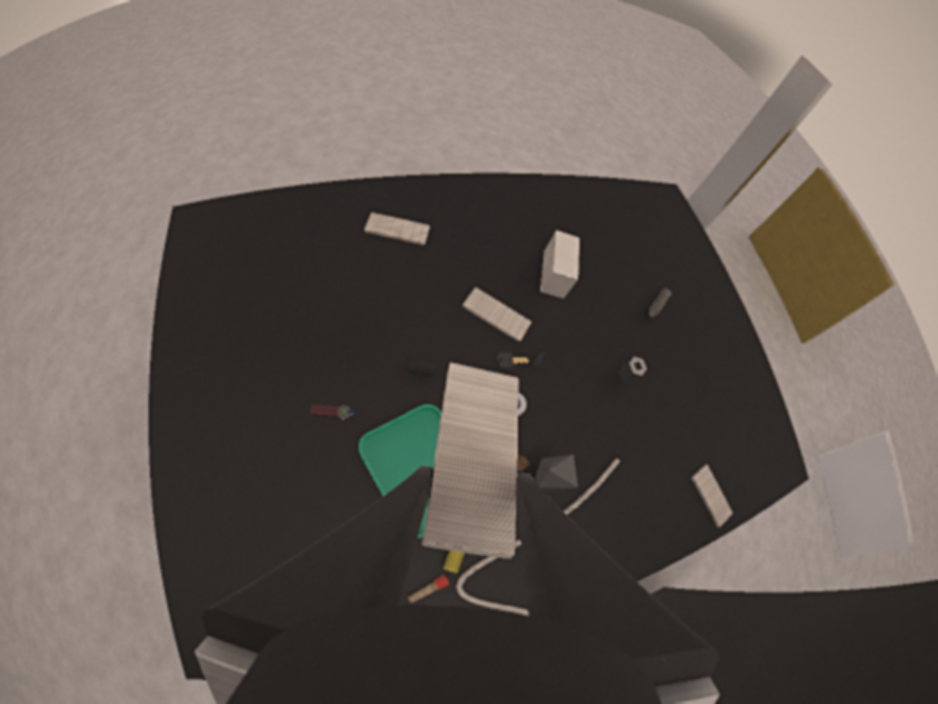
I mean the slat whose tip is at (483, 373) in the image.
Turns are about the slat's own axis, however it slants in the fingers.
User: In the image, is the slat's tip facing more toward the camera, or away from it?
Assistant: away
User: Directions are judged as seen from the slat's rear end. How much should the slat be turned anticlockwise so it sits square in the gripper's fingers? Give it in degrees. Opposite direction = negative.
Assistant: 13
